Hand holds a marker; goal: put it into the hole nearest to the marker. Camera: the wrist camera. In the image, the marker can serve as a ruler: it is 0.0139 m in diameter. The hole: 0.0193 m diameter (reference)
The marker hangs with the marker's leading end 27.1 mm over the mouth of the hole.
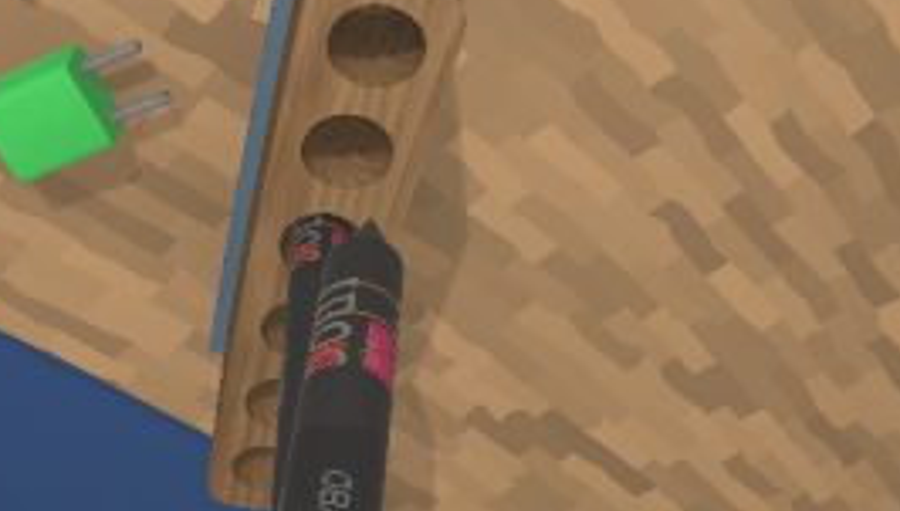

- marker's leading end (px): [371, 221]
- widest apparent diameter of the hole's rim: 93 px
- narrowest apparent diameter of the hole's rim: 75 px
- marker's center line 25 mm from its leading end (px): [361, 290]
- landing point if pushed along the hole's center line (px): [369, 153]
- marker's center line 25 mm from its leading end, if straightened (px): [372, 299]
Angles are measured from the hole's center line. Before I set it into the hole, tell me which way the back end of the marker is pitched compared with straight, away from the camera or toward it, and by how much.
Toward the camera by 5°
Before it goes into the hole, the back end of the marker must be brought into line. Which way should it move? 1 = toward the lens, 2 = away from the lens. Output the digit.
2
